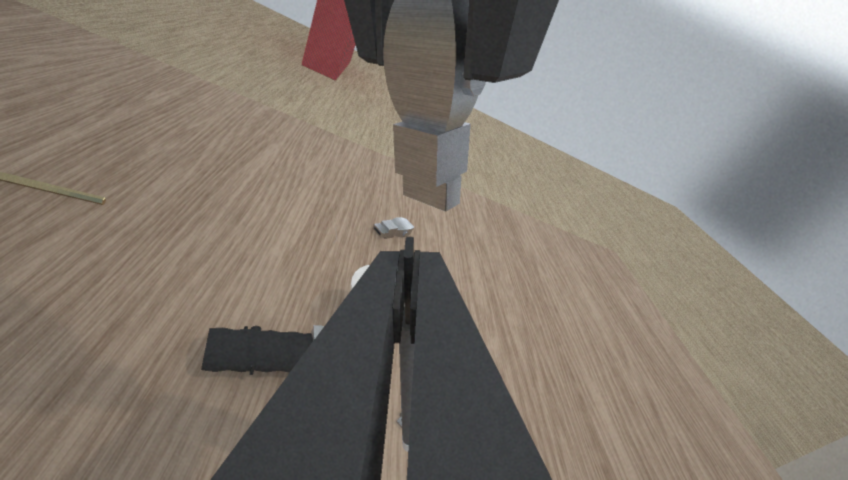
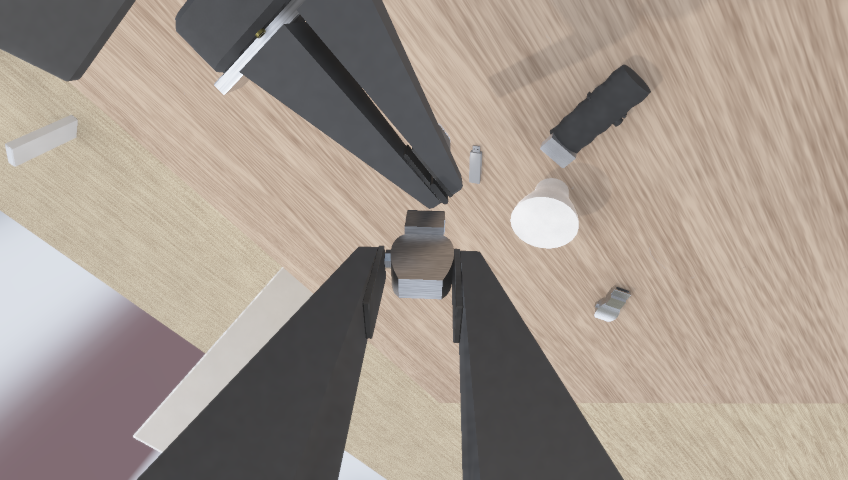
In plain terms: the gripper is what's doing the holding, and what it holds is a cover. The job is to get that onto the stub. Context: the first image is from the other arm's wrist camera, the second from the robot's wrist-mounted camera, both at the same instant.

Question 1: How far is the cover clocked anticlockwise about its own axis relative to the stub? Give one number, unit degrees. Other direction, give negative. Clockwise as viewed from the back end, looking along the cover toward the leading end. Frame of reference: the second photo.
51
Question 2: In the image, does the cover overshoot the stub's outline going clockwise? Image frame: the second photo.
No.
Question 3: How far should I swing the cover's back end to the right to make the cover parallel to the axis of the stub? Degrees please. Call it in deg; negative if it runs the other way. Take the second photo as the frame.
0
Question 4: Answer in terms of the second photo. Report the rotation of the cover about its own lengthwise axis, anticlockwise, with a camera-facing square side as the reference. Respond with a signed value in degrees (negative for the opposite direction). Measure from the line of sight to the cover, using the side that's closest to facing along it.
3
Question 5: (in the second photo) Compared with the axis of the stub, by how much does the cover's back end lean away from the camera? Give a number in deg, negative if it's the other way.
0
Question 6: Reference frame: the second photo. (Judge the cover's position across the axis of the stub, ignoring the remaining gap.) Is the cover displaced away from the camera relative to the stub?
Yes
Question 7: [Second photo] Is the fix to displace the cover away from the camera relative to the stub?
No
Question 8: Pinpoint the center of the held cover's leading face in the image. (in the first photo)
(430, 199)
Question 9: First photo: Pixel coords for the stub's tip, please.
(409, 246)
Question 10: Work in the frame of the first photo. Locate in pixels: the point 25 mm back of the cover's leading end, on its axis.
(432, 123)
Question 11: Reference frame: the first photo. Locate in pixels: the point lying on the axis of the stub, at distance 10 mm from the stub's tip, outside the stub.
(408, 222)
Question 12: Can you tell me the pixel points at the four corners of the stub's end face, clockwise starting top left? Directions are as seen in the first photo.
(405, 236), (414, 236), (412, 257), (403, 257)
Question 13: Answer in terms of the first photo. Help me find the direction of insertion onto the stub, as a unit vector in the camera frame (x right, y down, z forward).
[-0.02, 0.83, 0.55]
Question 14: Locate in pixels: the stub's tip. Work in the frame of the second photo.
(439, 194)
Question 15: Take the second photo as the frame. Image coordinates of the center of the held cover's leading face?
(425, 217)
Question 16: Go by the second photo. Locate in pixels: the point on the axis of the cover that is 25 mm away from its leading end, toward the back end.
(423, 243)
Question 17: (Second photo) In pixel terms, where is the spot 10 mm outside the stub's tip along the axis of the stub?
(439, 202)
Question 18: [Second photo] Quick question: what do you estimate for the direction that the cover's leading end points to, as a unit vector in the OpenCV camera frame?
[0.03, -0.52, 0.86]
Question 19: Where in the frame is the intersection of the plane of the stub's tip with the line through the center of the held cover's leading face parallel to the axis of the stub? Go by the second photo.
(427, 201)
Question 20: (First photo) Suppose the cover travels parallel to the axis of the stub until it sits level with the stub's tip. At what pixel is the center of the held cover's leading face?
(429, 248)
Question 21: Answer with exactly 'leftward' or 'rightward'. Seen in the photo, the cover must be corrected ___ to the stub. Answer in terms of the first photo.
leftward
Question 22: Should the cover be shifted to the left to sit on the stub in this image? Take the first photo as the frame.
Yes
